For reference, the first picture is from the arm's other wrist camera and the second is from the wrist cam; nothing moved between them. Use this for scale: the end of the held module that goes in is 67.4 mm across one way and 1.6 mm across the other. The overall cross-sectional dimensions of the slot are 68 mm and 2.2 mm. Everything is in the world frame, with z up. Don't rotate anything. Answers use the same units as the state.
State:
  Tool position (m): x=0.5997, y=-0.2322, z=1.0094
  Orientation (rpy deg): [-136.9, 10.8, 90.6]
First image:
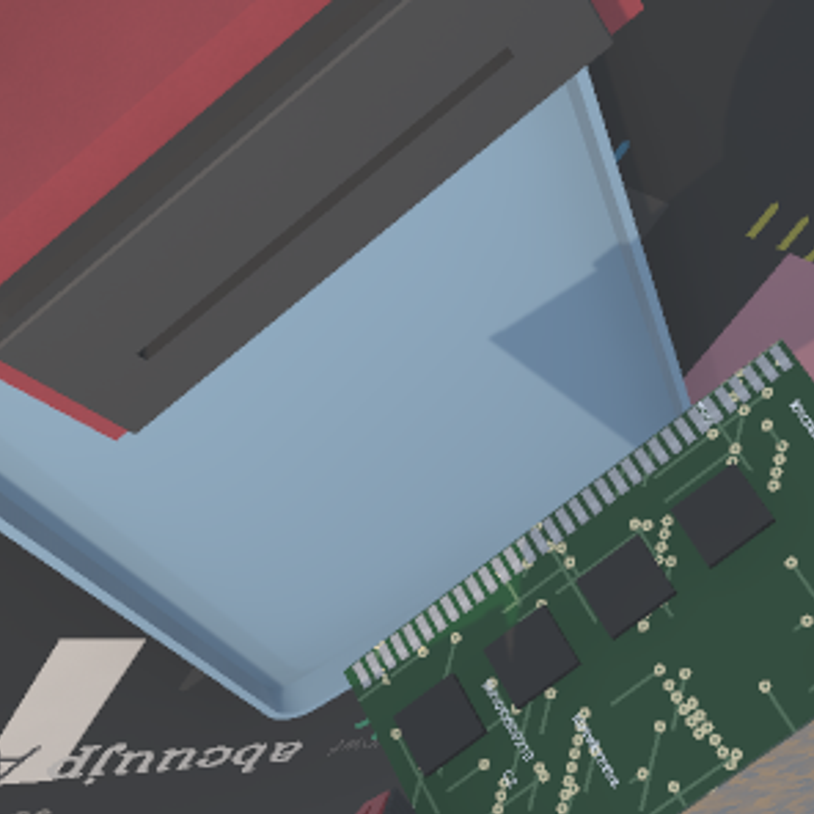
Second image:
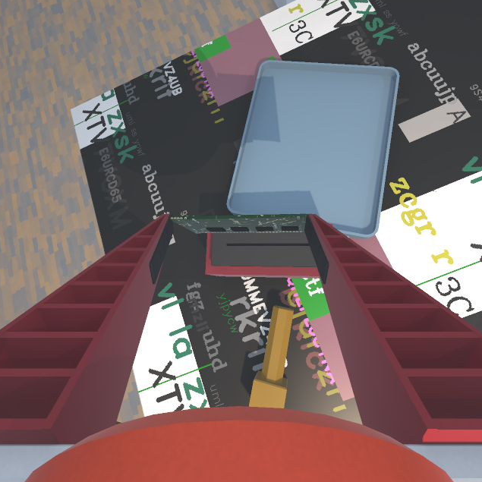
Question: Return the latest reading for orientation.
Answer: [-136.9, 10.8, 90.6]
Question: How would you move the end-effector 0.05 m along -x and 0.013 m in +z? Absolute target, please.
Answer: x=0.5497, y=-0.2322, z=1.0224
